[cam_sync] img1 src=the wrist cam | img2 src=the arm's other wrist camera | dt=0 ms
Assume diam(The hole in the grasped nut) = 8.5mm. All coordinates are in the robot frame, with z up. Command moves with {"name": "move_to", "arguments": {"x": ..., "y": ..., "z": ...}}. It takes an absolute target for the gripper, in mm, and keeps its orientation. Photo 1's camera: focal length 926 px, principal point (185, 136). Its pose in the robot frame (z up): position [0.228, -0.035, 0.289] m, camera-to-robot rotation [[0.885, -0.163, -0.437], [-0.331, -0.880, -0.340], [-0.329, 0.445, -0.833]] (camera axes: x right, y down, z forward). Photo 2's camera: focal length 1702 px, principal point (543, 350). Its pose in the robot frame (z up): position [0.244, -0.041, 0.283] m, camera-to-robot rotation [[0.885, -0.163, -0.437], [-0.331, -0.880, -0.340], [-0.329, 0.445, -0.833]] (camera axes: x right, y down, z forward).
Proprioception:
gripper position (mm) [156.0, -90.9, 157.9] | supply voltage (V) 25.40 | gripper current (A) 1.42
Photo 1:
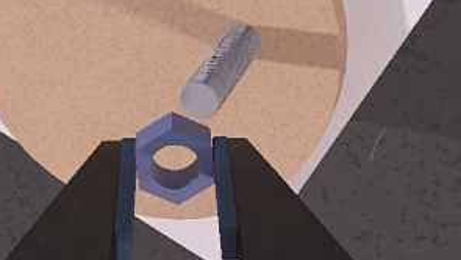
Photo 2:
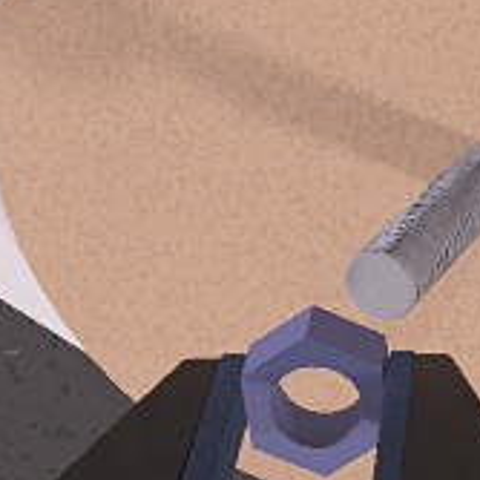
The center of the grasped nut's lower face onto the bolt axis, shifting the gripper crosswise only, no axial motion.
{"name": "move_to", "arguments": {"x": 156.8, "y": -88.2, "z": 157.9}}
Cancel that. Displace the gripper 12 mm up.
{"name": "move_to", "arguments": {"x": 156.0, "y": -90.9, "z": 169.9}}
